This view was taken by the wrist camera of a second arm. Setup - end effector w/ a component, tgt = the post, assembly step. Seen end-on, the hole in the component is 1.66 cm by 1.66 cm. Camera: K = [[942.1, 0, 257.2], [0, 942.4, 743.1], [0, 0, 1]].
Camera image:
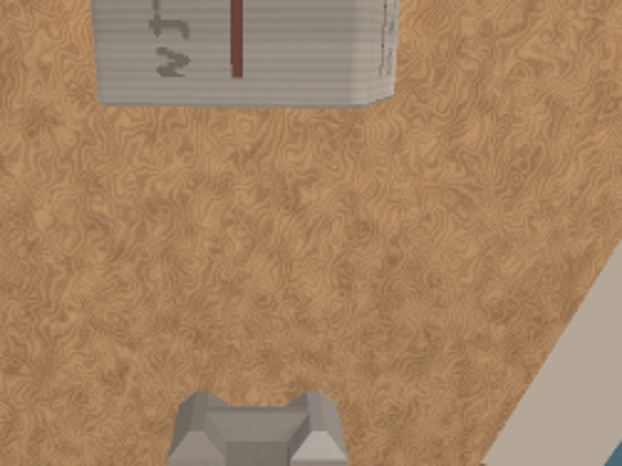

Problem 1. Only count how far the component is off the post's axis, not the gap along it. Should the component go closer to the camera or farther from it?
Closer
